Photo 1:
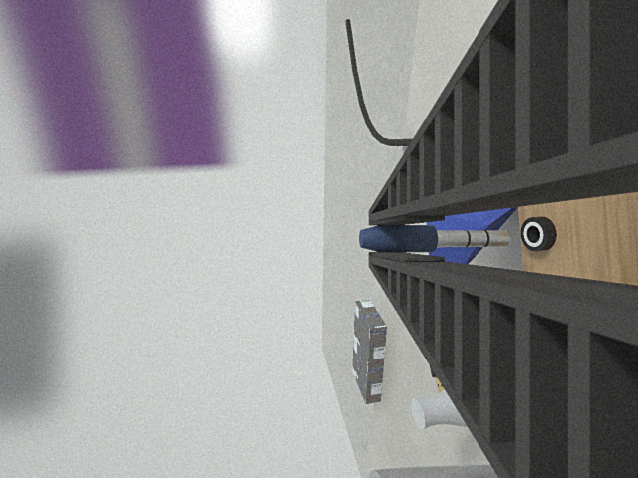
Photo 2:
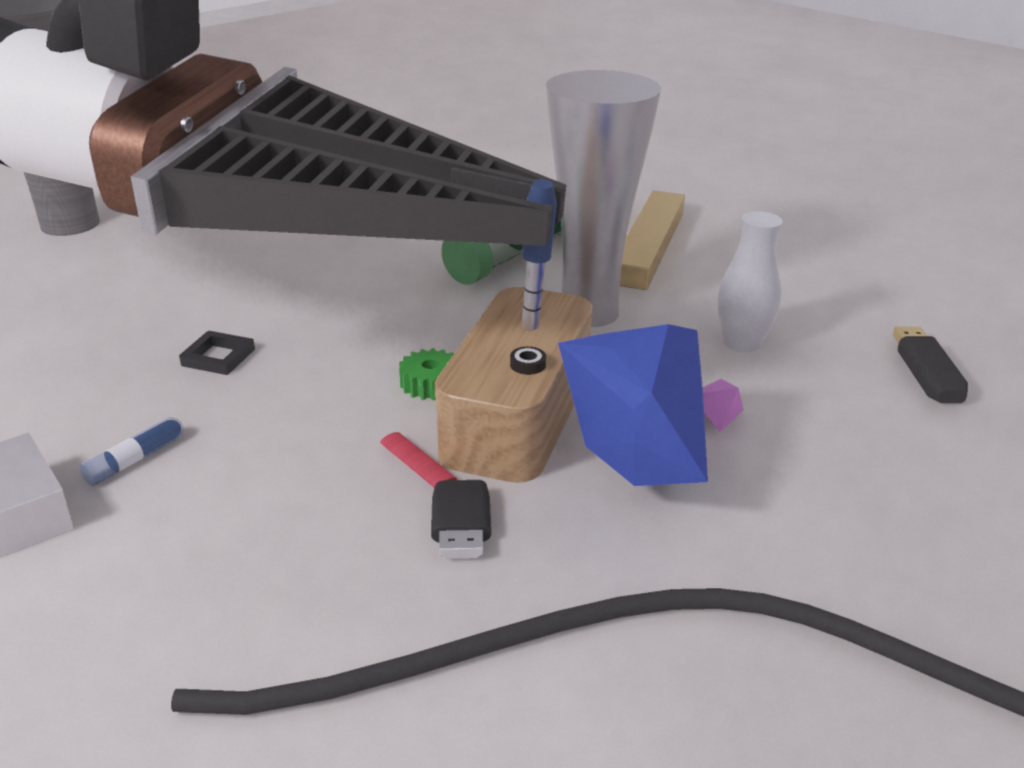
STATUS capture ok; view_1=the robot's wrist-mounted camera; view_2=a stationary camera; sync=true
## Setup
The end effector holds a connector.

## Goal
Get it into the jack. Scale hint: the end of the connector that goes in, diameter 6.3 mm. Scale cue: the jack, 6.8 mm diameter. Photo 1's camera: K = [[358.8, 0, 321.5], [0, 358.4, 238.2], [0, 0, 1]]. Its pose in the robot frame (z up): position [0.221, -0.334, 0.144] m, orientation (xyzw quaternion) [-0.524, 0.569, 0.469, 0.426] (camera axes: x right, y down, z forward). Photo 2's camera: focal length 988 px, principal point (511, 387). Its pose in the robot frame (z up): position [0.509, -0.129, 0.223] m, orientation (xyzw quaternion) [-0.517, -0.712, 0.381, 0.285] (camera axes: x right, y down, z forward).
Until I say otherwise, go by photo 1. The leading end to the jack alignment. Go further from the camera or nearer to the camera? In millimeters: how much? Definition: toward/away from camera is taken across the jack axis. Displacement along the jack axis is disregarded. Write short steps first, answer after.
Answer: Photo 1: leading end at (507, 238), jack at (533, 234)
Photo 2: leading end at (530, 327), jack at (528, 355)
Let g be the gap along the axis, d the offset away from photo 1's camera, and s the offset downward in photo 1
s ≈ 0.7 mm
In photo 1 it looks 8.8 mm out along the axis: 0.75 g + 0.67 d = 8.8
In photo 2 it looks 0.5 mm across the axis (right is positive): 0.98 d + 0.22 s = 0.5
Solving: g = 11.4 mm, d = 0.4 mm
Final answer: Nearer, 0.4 mm
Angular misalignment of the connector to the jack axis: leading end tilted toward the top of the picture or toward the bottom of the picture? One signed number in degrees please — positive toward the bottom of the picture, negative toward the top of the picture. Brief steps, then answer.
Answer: Leading end at (507, 238)
50 mm back along its center line: (379, 238)
If it were straight, that would be at (383, 251)
The difference has a component of 12.9 px toward the top of the picture
At about 2.79 px/mm, that's 12.9 / 2.79 = 4.6 mm
Its back end leans asin(4.6 / 50) = 5° that way, so its leading end points toward the bottom of the picture
Final answer: 5
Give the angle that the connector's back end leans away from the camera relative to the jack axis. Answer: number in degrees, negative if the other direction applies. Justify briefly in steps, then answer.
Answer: Leading end at (507, 238)
50 mm back along its center line: (379, 238)
If it were straight, that would be at (383, 251)
The difference has a component of 3.6 px further from the camera
At about 1.0 px/mm, that's 3.6 / 1.0 = 3.6 mm
Its back end leans asin(3.6 / 50) = 4° that way, so its leading end points nearer to the camera
Final answer: 4
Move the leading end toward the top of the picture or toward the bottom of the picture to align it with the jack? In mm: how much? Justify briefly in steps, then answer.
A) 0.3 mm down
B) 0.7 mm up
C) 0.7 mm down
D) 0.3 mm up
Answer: Leading end at (507, 238), jack at (533, 234)
Gap along the axis ≈ 11.5 mm
Pushed straight in, it lands at (533, 236)
Its miss has a component of 1.7 px toward the bottom of the picture
Scale that way ≈ 2.59 px/mm
Offset = 1.7 / 2.59 = 0.7 mm
Final answer: B
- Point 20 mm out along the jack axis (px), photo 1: (487, 238)
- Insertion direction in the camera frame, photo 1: [0.98, -0.09, 0.20]
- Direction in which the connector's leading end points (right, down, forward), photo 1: [0.99, 0.00, 0.12]
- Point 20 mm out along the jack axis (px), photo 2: (529, 307)
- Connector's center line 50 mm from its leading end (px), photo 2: (541, 202)
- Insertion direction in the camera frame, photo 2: [-0.01, 0.84, 0.55]
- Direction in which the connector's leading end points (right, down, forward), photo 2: [-0.06, 0.77, 0.63]
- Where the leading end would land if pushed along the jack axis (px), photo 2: (529, 354)
